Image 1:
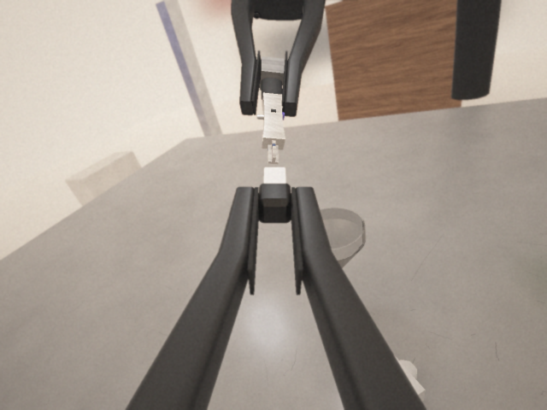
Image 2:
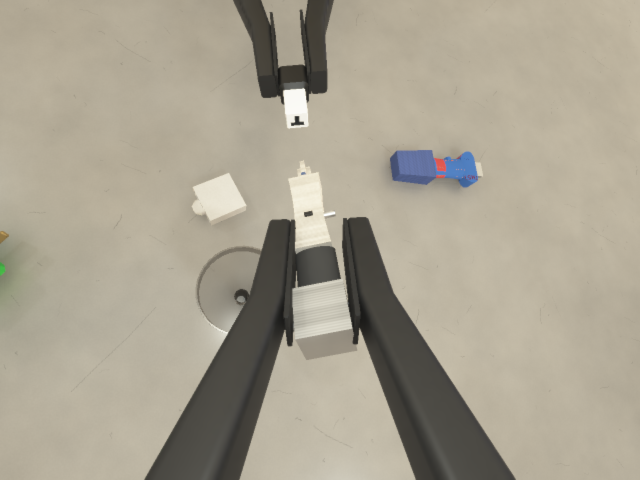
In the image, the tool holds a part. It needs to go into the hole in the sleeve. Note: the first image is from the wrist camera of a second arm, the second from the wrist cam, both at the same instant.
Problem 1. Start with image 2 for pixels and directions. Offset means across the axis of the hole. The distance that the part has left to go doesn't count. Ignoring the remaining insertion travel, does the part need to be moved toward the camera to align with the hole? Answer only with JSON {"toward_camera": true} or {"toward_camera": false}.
{"toward_camera": true}
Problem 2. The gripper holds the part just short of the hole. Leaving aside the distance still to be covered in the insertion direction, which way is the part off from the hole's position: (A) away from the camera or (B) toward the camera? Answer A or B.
A
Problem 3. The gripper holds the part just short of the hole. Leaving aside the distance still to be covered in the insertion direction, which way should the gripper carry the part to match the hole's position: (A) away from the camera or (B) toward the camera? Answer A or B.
B
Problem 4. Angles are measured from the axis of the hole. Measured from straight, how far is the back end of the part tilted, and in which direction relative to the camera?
20°, toward the camera
